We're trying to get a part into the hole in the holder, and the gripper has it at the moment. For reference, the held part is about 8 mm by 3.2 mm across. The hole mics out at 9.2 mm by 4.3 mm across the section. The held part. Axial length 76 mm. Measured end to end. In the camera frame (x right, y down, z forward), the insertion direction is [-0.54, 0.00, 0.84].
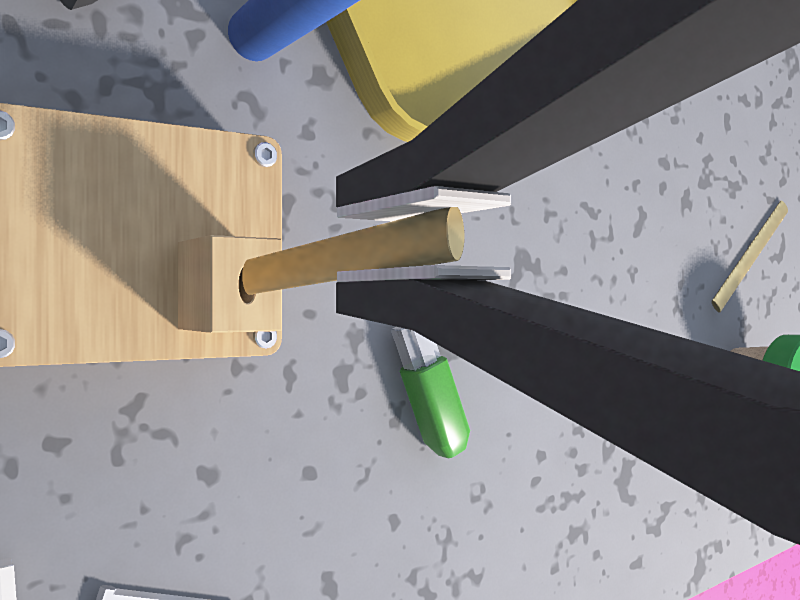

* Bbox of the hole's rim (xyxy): [238, 265, 256, 303]
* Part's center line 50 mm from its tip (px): (361, 253)
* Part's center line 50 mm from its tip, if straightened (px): (358, 269)

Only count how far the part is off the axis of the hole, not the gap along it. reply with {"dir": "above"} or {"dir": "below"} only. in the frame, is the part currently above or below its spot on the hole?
{"dir": "above"}

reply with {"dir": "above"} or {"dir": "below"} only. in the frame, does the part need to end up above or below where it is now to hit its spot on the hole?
{"dir": "below"}

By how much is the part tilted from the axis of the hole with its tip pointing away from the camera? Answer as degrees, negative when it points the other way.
-1
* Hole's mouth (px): (247, 284)

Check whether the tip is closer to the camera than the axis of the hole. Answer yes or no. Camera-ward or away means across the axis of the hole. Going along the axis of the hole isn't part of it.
Yes

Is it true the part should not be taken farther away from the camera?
No
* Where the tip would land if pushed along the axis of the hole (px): (231, 278)
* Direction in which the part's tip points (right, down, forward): [-0.55, 0.06, 0.83]

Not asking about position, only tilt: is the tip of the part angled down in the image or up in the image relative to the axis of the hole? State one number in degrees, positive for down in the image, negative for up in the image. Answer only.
3

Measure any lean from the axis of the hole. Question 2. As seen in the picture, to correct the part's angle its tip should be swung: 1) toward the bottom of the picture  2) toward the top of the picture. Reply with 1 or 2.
2
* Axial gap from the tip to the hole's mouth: 10.8 mm
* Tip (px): (248, 277)
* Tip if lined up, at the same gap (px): (265, 283)
